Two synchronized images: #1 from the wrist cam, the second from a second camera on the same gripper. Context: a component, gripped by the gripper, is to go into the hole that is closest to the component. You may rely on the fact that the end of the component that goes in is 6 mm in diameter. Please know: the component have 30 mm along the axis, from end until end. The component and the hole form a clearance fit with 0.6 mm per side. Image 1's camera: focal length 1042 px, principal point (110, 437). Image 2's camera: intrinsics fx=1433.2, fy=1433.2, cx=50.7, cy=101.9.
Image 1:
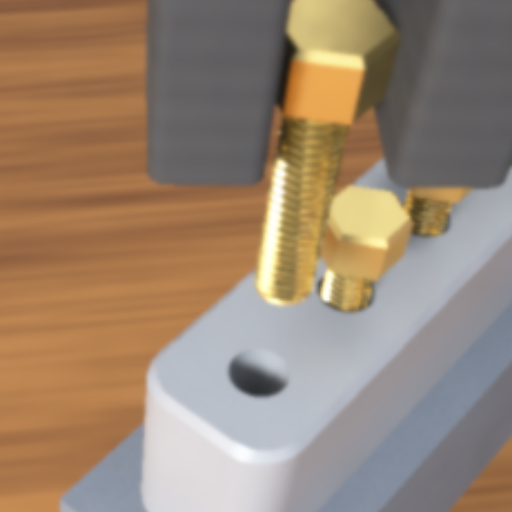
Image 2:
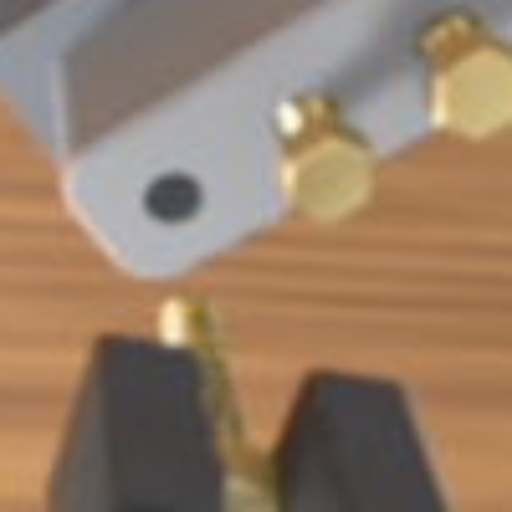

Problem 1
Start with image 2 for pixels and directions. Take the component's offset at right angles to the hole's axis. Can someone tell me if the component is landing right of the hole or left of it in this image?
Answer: It's landing left of it.

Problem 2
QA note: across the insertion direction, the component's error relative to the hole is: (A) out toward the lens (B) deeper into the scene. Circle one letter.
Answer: B
